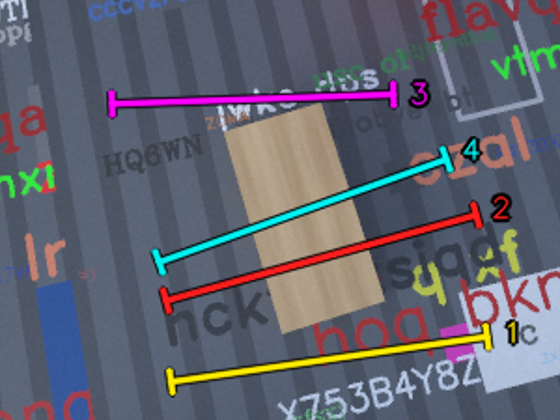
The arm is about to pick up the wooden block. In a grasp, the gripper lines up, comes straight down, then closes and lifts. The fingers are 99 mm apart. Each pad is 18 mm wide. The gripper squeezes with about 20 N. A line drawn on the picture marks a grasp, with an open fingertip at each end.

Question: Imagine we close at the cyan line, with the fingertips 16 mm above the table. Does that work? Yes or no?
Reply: Yes
